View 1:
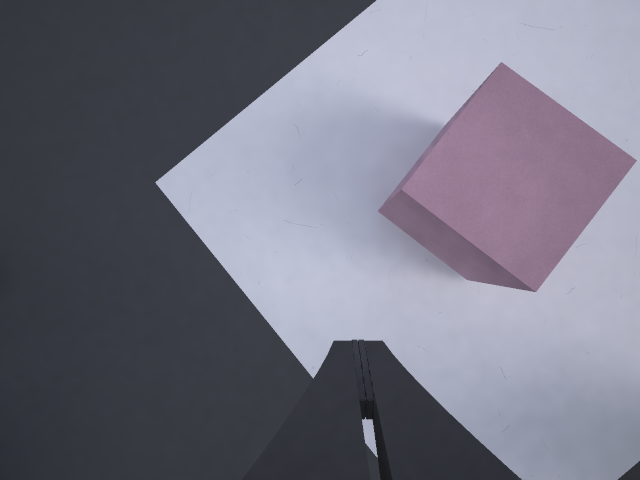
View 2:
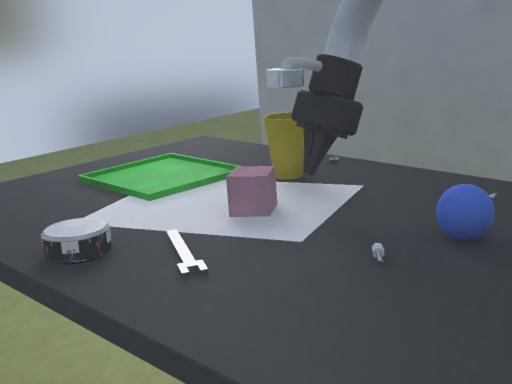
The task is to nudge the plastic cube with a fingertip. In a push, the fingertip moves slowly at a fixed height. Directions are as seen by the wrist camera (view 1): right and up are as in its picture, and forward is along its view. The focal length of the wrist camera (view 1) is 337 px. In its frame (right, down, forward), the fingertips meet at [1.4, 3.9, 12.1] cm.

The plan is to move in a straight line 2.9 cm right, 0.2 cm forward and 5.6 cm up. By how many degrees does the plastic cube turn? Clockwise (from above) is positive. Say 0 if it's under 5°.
13
